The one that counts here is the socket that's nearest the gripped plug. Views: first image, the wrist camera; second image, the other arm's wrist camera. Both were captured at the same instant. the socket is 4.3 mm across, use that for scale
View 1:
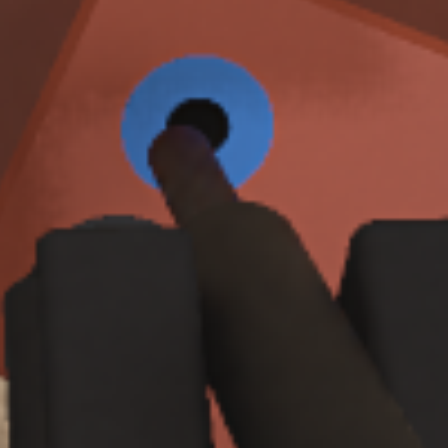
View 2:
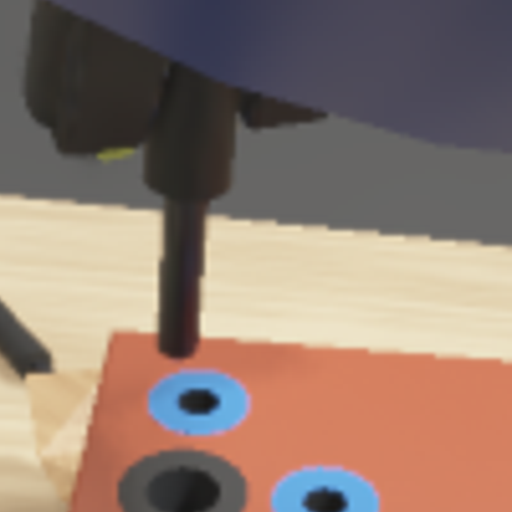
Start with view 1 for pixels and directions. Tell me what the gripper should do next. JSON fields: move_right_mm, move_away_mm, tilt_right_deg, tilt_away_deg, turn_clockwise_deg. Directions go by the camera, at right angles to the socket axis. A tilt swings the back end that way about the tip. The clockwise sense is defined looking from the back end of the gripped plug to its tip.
{"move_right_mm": 1.7, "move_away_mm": 1.1, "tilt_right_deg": -3, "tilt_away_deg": -2, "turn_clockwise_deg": 0}
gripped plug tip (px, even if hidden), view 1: (177, 152)
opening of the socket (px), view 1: (197, 128)
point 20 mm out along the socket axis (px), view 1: (238, 243)
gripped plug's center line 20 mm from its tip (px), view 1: (241, 280)
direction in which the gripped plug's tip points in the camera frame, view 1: [-0.07, -0.32, 0.94]
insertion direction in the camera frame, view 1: [-0.01, -0.31, 0.95]
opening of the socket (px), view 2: (198, 402)
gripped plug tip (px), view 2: (176, 351)
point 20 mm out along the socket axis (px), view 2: (197, 219)
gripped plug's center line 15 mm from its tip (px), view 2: (185, 209)
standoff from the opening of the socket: 6.0 mm
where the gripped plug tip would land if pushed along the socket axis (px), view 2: (177, 402)
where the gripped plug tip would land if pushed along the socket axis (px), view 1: (167, 121)
